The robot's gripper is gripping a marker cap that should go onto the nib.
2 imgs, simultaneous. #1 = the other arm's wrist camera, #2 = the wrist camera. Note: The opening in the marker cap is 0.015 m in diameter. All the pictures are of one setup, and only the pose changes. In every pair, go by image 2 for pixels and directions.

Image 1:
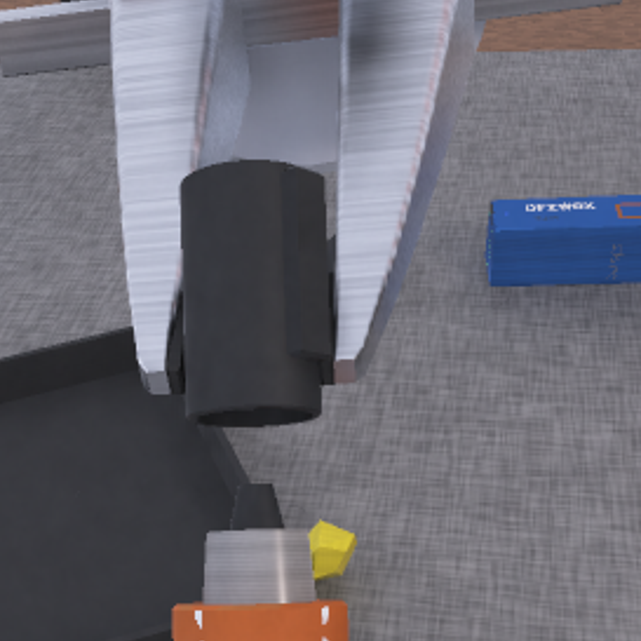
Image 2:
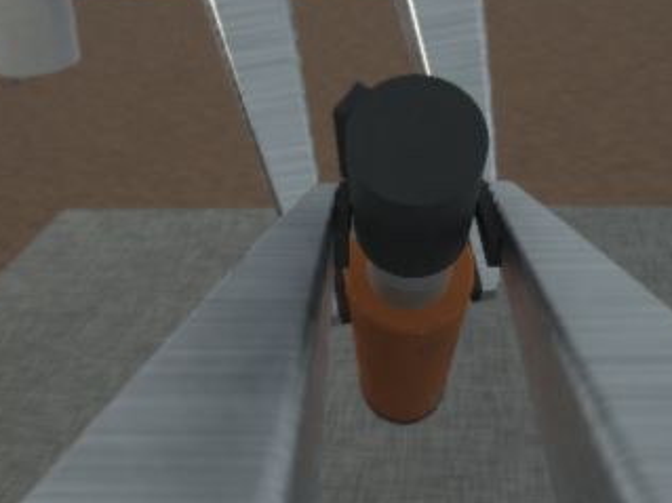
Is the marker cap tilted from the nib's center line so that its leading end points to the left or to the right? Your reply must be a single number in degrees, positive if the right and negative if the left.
0
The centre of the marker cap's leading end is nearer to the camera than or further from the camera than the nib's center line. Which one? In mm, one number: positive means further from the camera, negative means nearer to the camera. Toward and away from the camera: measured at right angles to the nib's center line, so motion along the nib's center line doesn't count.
0

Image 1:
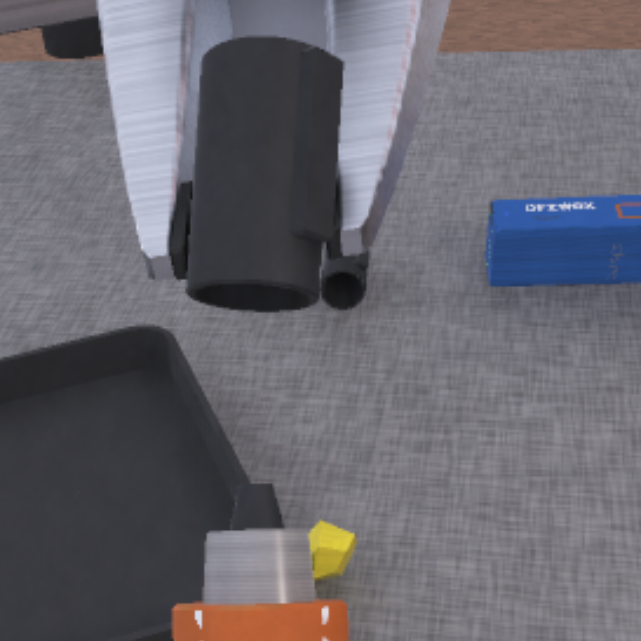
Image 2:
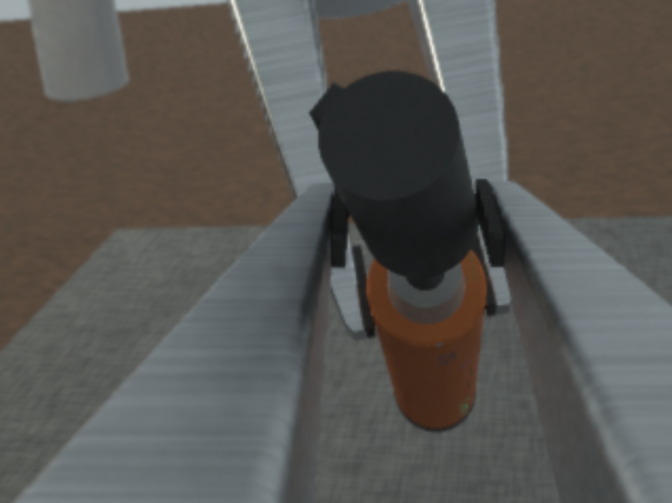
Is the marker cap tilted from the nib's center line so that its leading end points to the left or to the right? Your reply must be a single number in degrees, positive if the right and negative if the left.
+6
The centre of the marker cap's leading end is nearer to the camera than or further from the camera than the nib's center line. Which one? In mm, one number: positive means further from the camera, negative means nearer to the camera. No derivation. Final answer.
-2

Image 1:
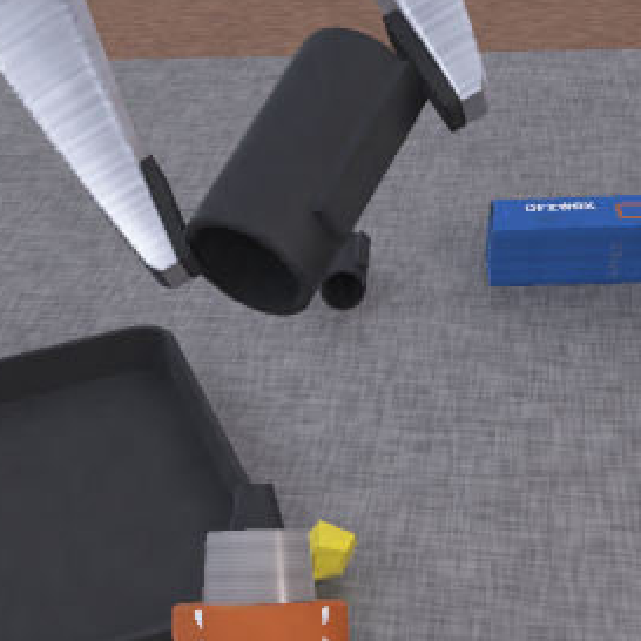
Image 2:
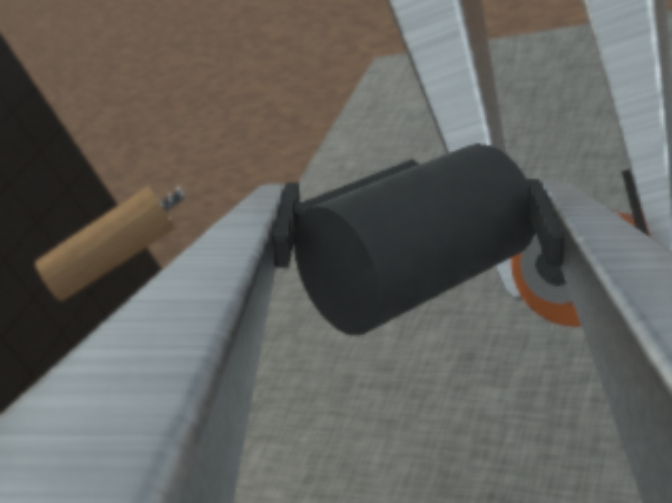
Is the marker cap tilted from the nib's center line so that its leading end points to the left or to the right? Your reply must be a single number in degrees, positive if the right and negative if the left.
+26
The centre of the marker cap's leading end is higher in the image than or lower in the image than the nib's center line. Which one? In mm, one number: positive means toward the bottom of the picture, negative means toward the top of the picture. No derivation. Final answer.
-10

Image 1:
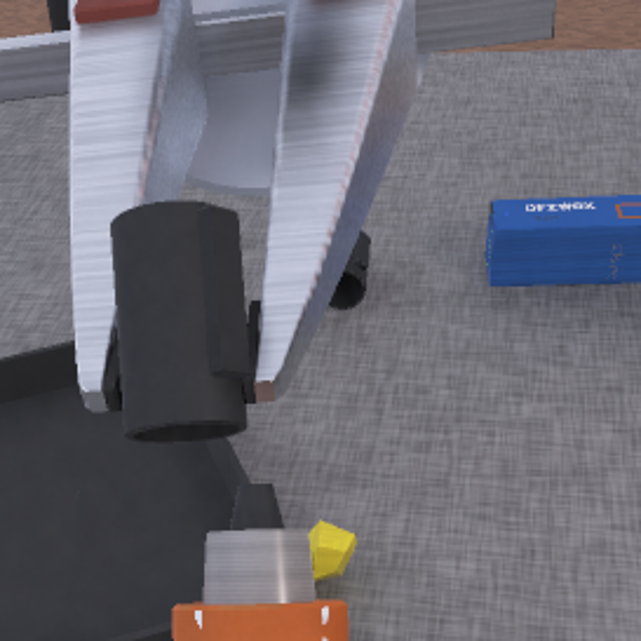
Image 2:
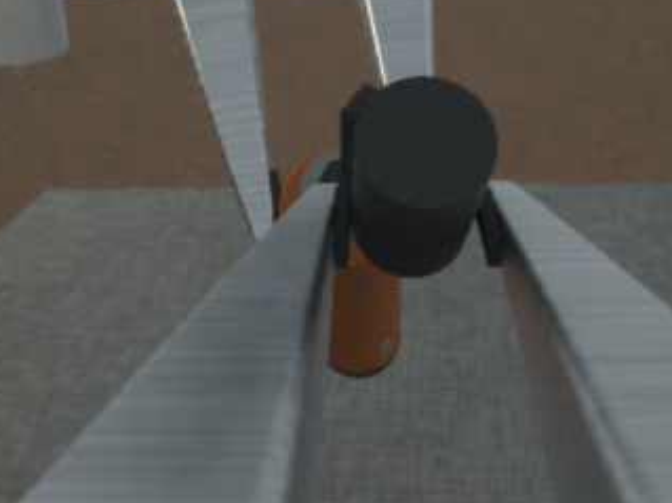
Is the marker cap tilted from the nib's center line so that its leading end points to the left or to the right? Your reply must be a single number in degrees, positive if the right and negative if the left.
-3
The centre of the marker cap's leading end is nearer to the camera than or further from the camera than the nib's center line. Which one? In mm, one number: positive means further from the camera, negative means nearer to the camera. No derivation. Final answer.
-12
